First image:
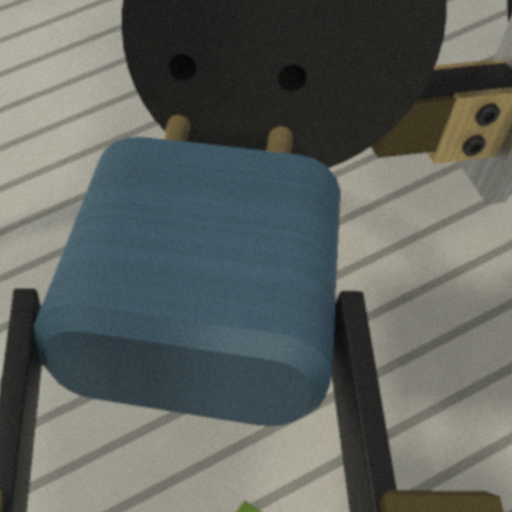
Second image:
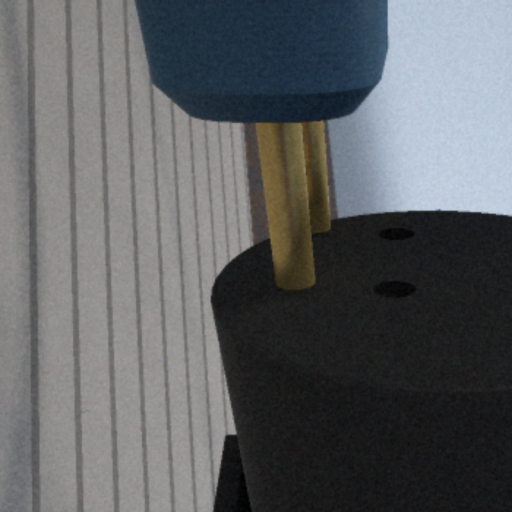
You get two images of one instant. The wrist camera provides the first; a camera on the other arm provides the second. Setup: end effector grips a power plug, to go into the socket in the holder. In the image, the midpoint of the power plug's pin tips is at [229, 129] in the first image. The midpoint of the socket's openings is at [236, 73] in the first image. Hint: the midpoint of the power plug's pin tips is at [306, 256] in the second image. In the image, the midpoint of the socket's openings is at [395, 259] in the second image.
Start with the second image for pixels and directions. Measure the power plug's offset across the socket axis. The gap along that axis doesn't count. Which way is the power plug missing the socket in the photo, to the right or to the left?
It's missing it to the left.
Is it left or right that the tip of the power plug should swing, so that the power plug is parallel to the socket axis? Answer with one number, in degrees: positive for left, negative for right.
0
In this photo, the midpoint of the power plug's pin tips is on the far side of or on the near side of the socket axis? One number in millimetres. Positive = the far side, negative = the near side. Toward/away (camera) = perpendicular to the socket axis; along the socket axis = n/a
1.1
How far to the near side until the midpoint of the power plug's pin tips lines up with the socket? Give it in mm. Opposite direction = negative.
1.1
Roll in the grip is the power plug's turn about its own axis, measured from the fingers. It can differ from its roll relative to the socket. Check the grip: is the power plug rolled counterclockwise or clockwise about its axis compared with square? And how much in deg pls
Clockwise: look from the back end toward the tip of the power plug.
0°
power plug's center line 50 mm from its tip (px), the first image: [185, 332]
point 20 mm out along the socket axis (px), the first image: [221, 141]
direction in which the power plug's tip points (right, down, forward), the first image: [0.19, -0.80, 0.57]
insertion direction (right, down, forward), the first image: [0.19, -0.80, 0.57]
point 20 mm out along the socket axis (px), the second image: [393, 60]
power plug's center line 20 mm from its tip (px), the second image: [287, 57]
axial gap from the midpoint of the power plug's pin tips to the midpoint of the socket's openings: 0.1 mm
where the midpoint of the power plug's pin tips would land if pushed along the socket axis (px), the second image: [306, 258]
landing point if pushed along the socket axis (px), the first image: [229, 129]
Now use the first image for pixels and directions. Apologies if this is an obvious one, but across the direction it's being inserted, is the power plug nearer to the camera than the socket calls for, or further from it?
further
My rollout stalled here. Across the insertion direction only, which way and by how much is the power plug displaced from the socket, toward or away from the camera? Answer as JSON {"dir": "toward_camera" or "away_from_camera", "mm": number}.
{"dir": "away_from_camera", "mm": 10.9}
